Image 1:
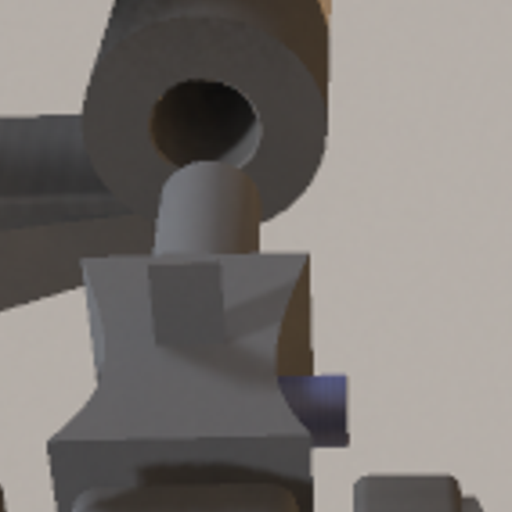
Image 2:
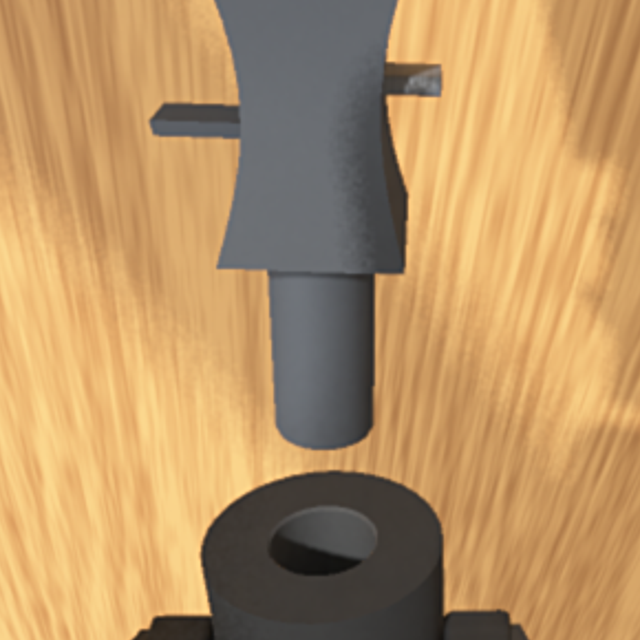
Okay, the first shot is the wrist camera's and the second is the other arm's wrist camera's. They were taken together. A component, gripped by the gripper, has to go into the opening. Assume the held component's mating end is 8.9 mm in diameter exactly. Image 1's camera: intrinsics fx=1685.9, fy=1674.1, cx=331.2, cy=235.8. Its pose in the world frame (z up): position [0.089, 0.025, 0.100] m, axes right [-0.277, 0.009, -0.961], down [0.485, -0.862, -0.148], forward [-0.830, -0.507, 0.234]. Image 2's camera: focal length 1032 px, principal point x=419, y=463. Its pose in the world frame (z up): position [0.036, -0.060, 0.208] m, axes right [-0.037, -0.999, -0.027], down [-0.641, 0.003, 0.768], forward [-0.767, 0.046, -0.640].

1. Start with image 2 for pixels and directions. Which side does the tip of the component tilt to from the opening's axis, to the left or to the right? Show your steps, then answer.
Tip at x=325, y=425
30 mm back along its center line: x=317, y=80
If it were straight, that would be at x=292, y=82
The difference has a component of 25.9 px to the right
At about 13.54 px/mm, that's 25.9 / 13.54 = 1.9 mm
Its back end leans asin(1.9 / 30) = 4° that way, so its tip points to the left
=> Left
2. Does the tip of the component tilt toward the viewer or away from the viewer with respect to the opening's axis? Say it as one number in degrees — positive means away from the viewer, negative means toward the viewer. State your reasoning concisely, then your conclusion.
If it were straight, the component would be seen about 58° from end-on
It's seen about 59° from end-on
Its back end leans 59 - 58 = 1° away from the viewer, so its tip points toward the viewer
=> -1
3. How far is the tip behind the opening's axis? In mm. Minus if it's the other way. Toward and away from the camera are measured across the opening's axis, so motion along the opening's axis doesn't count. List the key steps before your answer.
Image 2: tip at x=325, y=425, opening at x=322, y=539
Image 1: tip at x=210, y=201, opening at x=204, y=129
Let g be the gap along the axis, d the offset away from image 2's camera, and s the offset to the right in image 2
s ≈ 1.3 mm
In image 2 it looks 10.2 mm out along the axis: 0.78 g + 0.62 d - 0.01 s = 10.2
In image 1 it looks 1.6 mm across the axis (right is positive): 0.94 d + 0.34 s = 1.6
Solving: g = 12.1 mm, d = 1.2 mm
=> +1.2
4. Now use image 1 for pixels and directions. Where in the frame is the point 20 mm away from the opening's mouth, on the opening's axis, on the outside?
x=186, y=235
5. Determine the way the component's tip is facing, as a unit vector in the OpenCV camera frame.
[-0.02, -0.56, 0.83]
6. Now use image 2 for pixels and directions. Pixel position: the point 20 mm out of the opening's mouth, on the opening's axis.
x=302, y=355
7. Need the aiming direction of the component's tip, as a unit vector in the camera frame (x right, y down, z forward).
[-0.03, 0.84, 0.55]
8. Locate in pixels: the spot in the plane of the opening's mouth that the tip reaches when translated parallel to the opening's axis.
x=335, y=530
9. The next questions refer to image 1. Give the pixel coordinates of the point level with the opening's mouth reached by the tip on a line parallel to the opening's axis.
x=220, y=139
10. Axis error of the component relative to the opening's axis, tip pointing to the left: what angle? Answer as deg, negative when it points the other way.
+2
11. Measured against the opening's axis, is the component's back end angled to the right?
Yes
